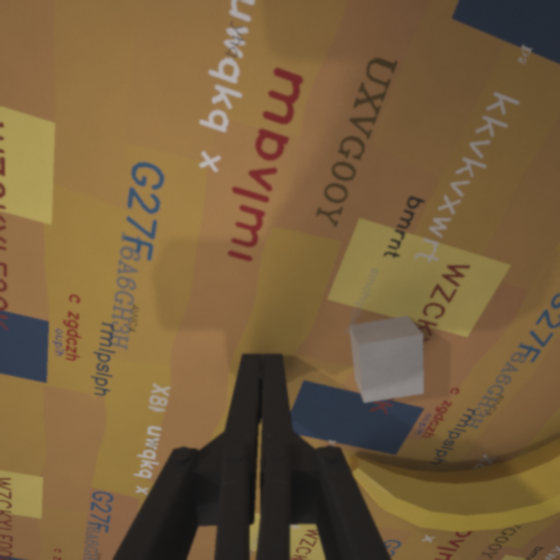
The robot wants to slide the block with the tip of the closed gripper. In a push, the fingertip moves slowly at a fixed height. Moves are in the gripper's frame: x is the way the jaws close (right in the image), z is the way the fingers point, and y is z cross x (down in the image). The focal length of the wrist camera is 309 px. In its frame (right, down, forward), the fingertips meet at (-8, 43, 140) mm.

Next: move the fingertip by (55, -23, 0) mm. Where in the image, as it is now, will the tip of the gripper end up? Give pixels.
(390, 331)

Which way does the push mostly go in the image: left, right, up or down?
right

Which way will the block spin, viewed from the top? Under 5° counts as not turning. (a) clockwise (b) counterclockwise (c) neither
a

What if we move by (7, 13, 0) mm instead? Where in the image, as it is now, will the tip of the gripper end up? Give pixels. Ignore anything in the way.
(277, 397)

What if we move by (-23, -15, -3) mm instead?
(206, 351)

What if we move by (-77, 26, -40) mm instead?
(43, 507)
